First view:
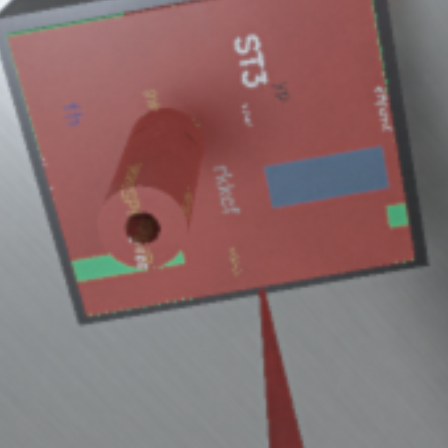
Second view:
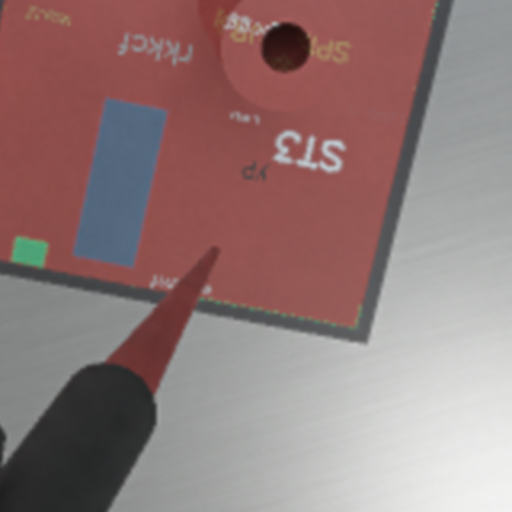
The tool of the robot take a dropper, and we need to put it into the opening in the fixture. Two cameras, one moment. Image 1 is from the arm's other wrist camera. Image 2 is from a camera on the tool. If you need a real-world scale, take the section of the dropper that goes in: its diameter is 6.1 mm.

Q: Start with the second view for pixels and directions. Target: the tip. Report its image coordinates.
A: (215, 250)
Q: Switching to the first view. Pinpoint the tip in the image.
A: (262, 290)
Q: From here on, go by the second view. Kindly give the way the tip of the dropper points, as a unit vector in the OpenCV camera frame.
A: [0.22, -0.19, 0.96]
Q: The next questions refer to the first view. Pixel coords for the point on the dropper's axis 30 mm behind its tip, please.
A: (281, 414)
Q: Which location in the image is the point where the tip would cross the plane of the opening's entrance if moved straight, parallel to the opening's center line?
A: (264, 238)
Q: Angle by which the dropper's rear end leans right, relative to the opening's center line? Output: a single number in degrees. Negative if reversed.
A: 9.0
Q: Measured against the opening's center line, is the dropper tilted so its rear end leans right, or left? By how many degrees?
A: Right, 9.0°
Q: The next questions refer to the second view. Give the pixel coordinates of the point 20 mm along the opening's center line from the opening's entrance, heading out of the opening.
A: (306, 74)
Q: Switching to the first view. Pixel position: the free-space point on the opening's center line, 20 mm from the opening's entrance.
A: (129, 272)
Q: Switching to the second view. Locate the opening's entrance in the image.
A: (285, 47)
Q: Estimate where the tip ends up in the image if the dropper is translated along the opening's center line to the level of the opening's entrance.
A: (202, 200)
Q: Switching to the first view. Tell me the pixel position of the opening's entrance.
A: (142, 228)
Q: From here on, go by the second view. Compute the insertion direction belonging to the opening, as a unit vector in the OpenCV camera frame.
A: [-0.04, -0.18, 0.98]
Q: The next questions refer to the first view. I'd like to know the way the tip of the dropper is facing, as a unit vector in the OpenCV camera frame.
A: [-0.15, -0.61, 0.78]
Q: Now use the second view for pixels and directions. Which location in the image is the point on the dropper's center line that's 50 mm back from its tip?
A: (98, 425)
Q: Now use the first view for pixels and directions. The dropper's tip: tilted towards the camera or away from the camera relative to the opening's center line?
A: Towards
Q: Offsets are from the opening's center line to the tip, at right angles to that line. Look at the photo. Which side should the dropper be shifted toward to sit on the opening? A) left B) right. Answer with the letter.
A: A
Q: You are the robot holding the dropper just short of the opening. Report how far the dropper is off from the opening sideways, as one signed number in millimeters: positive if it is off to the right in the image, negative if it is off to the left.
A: +22.7 mm
